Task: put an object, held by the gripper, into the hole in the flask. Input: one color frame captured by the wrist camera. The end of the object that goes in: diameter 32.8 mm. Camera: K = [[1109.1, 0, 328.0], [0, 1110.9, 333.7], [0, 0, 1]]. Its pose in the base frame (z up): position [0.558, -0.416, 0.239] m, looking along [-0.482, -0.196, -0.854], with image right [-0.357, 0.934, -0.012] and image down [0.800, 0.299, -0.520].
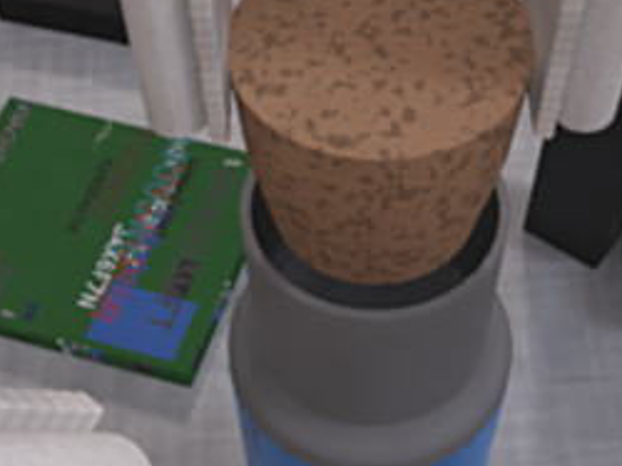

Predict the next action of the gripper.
It's lined up and straight, so slide it straight in.

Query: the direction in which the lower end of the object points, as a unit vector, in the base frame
[0.00, 0.00, -1.00]

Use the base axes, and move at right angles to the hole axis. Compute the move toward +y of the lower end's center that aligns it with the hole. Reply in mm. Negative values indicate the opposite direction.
0.0

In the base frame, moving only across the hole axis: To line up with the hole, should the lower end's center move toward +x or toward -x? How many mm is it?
-x, 0.1 mm

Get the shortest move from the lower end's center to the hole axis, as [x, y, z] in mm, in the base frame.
[-0.1, 0.0, 0.0]

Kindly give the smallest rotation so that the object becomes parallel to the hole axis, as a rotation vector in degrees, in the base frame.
[0, 0, 0]
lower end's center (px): (374, 199)
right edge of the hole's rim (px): (500, 209)
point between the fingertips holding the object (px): (378, 82)
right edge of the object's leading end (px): (477, 202)
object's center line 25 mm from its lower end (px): (379, 62)
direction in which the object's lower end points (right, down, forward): [0.01, 0.52, 0.85]
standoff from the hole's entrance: 1.4 mm
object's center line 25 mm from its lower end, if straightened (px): (379, 63)
